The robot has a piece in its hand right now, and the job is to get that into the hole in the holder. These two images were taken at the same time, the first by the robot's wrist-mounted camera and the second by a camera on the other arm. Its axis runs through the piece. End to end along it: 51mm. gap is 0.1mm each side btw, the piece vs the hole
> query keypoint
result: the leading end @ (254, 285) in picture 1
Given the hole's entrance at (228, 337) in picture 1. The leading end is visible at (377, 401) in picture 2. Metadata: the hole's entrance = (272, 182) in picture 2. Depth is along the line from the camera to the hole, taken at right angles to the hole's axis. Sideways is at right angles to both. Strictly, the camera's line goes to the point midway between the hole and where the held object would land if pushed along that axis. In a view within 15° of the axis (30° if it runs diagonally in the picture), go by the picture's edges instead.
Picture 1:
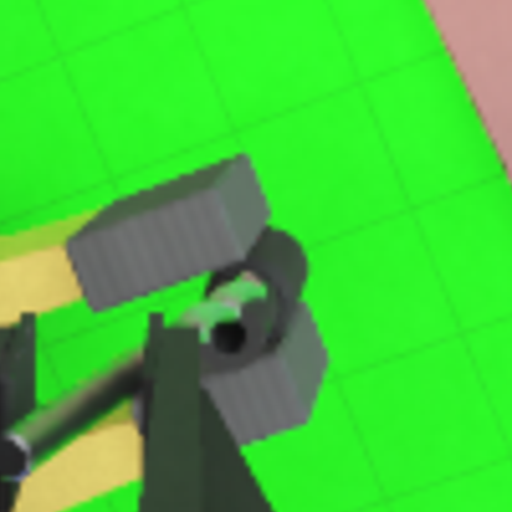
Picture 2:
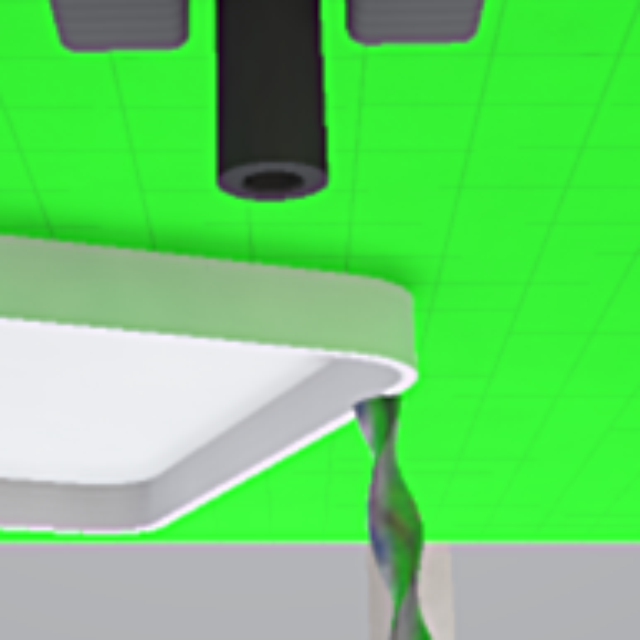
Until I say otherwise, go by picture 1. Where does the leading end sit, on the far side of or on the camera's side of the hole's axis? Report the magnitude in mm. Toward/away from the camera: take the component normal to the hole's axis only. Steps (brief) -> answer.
Picture 1: leading end at (254, 285), hole at (228, 337)
Picture 2: leading end at (377, 401), hole at (272, 182)
Let g be the gap along the axis, d the offset away from picture 1's camera, and s the offset to the right in picture 1
s ≈ -0.2 mm
In picture 1 it looks -5.1 mm out along the axis: 0.29 g + 0.96 d = -5.1
In picture 2 it looks 12.6 mm out along the axis: 0.94 g - 0.26 d + 0.22 s = 12.6
Solving: g = 11.1 mm, d = -8.7 mm
Answer: camera's side, 8.7 mm
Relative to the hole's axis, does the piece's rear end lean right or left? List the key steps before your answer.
Leading end at (254, 285)
50 mm back along its center line: (12, 455)
If it were straight, that would be at (152, 470)
The difference has a component of 130.9 px left
At about 16.25 px/mm, that's 130.9 / 16.25 = 8.1 mm
Its rear end leans asin(8.1 / 50) = 9° that way, so its leading end points right
Answer: left
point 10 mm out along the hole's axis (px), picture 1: (213, 365)
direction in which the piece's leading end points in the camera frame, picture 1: [0.32, -0.10, 0.94]
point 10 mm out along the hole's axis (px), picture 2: (277, 356)
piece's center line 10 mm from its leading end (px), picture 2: (402, 579)
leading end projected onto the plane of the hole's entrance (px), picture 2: (366, 217)
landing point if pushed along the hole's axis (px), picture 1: (268, 259)
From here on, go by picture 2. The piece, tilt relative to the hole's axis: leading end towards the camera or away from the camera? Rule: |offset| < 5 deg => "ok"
away
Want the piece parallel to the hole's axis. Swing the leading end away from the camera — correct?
no
